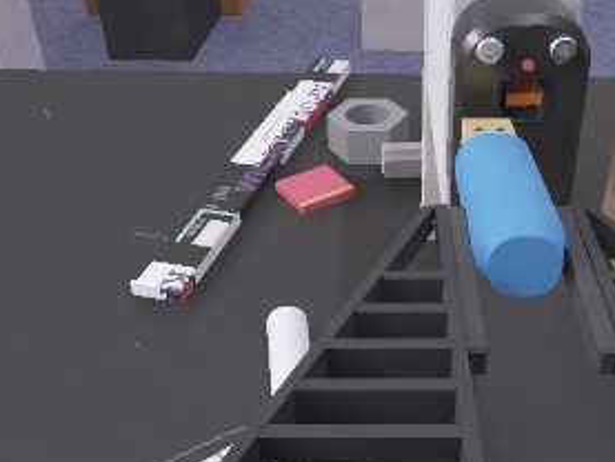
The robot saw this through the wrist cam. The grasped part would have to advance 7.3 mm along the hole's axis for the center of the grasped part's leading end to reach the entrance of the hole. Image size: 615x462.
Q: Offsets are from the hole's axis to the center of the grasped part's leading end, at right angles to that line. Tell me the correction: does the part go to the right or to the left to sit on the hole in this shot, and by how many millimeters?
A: To the right, 8 millimeters
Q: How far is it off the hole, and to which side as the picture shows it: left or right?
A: 8 mm to the left
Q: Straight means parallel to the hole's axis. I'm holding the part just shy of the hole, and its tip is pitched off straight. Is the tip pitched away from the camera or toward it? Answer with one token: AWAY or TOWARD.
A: AWAY
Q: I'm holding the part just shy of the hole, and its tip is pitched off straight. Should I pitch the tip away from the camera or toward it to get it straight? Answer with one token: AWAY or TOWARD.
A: TOWARD
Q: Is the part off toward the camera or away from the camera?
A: away from the camera
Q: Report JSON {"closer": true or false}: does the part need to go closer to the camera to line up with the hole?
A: {"closer": true}
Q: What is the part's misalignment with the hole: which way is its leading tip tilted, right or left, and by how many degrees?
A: Left, 2 degrees
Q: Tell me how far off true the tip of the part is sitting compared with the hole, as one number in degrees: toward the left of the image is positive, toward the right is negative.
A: 2°
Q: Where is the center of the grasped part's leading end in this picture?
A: (484, 138)
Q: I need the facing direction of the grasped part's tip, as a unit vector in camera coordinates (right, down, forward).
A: [0.01, -0.46, 0.89]
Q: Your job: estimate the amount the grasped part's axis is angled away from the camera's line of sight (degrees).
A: 21 degrees
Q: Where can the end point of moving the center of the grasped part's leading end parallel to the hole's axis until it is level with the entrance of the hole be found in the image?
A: (479, 119)
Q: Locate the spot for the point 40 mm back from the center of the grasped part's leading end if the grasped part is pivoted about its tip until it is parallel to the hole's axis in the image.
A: (517, 282)
